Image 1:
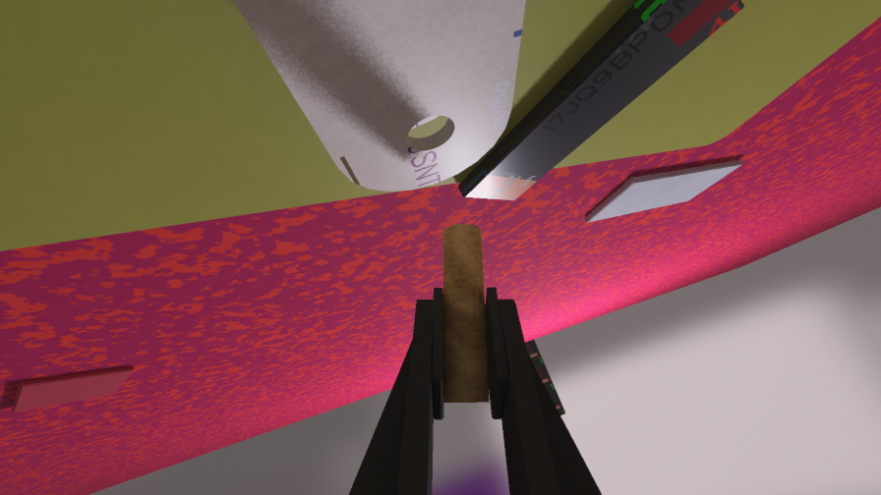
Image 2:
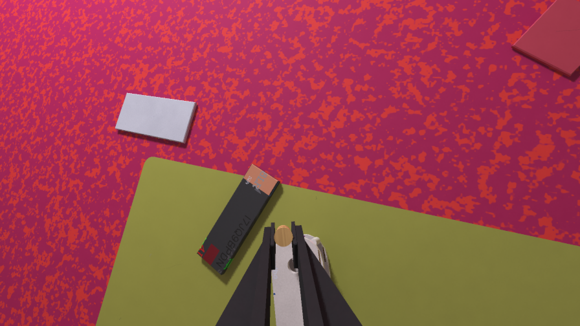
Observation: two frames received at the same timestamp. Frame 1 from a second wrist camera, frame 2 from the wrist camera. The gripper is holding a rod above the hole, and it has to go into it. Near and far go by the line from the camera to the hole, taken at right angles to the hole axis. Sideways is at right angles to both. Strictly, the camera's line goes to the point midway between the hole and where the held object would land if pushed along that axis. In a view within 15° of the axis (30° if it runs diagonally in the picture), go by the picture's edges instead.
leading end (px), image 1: (462, 231)
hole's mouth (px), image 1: (431, 134)
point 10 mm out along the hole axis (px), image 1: (449, 177)
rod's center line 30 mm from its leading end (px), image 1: (465, 370)
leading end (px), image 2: (283, 232)
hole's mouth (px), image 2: (294, 265)
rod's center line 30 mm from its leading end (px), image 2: (283, 236)
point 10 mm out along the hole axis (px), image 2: (289, 268)
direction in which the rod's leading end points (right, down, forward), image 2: [-0.04, 0.21, 0.98]
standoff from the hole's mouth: 12 mm
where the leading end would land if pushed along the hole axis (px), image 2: (289, 231)
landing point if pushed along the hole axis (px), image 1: (444, 188)
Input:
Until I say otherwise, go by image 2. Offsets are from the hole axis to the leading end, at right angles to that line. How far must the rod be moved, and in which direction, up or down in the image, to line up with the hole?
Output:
21 mm down
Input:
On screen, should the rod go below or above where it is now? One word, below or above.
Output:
below
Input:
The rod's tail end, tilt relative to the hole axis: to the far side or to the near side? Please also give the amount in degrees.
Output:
near side, 18 degrees
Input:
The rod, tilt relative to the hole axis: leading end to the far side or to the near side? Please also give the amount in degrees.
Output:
far side, 18 degrees
